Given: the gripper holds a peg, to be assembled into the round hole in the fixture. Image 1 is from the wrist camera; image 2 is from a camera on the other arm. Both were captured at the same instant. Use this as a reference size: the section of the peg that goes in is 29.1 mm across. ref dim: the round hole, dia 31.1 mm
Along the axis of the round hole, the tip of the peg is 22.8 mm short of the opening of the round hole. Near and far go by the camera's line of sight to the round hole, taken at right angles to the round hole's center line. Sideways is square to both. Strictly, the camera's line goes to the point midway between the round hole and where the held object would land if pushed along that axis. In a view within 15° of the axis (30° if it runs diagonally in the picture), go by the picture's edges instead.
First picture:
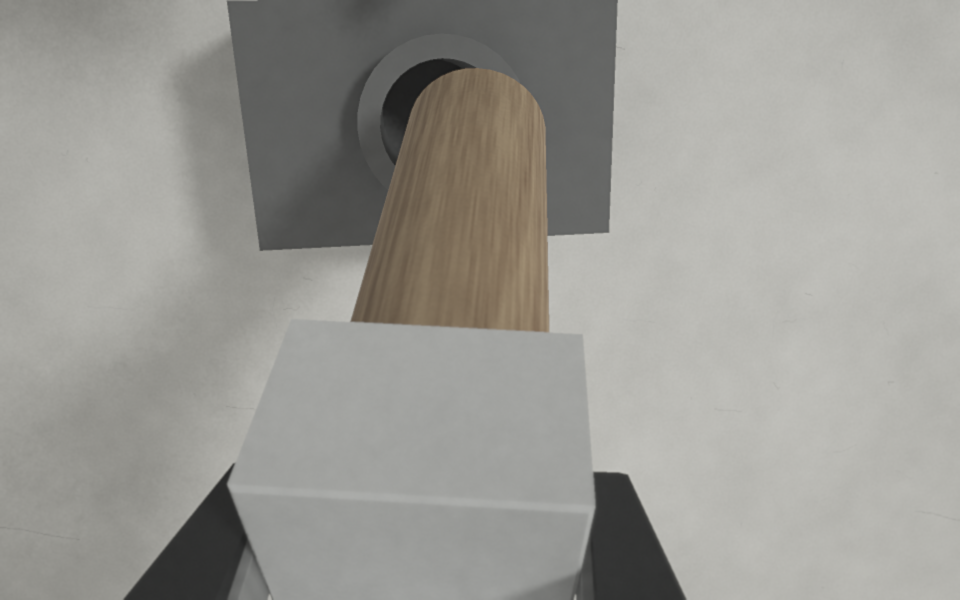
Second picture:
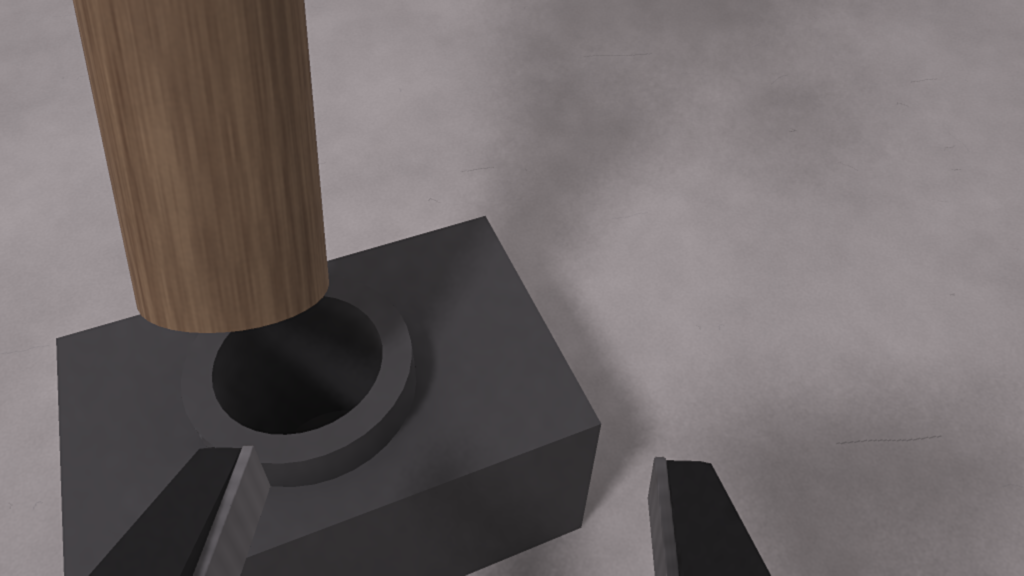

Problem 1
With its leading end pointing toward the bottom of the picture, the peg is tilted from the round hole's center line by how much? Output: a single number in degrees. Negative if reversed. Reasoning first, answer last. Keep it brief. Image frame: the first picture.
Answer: Leading end at (477, 134)
50 mm back along its center line: (457, 285)
If it were straight, that would be at (515, 167)
The difference has a component of 123.0 px toward the bottom of the picture
At about 6.44 px/mm, that's 123.0 / 6.44 = 19.1 mm
Its tail end leans asin(19.1 / 50) = 22° that way, so its leading end points toward the top of the picture
Answer: -22
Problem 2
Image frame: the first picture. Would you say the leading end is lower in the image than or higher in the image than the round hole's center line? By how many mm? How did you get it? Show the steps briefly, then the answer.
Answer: Leading end at (477, 134), round hole at (444, 126)
Gap along the axis ≈ 22.8 mm
Pushed straight in, it lands at (466, 125)
Its miss has a component of 0.2 px toward the top of the picture
Scale that way ≈ 4.25 px/mm
Offset = 0.2 / 4.25 = 0.0 mm
Answer: 0.0 mm
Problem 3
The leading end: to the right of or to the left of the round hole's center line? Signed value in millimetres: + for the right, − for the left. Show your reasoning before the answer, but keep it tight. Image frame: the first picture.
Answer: Leading end at (477, 134), round hole at (444, 126)
Gap along the axis ≈ 22.8 mm
Pushed straight in, it lands at (466, 125)
Its miss has a component of 21.5 px to the right
Scale that way ≈ 4.11 px/mm
Offset = 21.5 / 4.11 = 5.2 mm
Answer: 5.2
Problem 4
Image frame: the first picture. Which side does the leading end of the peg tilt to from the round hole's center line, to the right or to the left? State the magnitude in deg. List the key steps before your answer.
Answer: Leading end at (477, 134)
50 mm back along its center line: (457, 285)
If it were straight, that would be at (515, 167)
The difference has a component of 54.8 px to the left
At about 6.51 px/mm, that's 54.8 / 6.51 = 8.4 mm
Its tail end leans asin(8.4 / 50) = 10° that way, so its leading end points to the right
Answer: right, 10°
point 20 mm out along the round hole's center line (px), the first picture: (451, 133)
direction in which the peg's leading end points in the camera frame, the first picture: [0.05, -0.66, 0.75]
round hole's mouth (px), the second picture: (298, 360)
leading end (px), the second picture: (236, 289)
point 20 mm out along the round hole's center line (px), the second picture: (273, 291)
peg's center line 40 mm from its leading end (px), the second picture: (198, 28)
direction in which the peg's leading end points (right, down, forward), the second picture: [-0.02, 0.91, 0.42]
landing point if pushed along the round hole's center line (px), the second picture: (270, 368)
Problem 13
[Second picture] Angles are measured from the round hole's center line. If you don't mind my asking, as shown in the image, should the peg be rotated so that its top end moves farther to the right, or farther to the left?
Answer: Its top end should move 12° farther to the left.
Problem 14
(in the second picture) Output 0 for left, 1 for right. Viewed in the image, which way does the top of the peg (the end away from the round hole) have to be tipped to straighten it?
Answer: 0
